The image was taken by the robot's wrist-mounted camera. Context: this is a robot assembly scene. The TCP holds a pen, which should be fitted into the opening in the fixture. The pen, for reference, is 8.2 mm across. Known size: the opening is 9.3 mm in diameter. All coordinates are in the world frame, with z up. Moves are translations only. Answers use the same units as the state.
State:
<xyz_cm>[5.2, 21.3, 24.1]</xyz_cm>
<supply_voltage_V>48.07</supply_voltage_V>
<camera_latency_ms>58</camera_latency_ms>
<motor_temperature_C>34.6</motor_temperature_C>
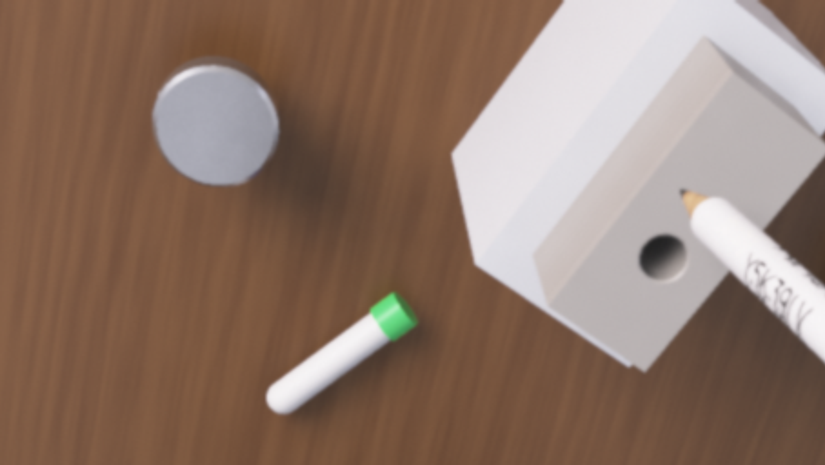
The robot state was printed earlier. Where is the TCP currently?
[5.2, 21.3, 24.1]
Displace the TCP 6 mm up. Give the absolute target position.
[5.2, 21.3, 24.7]
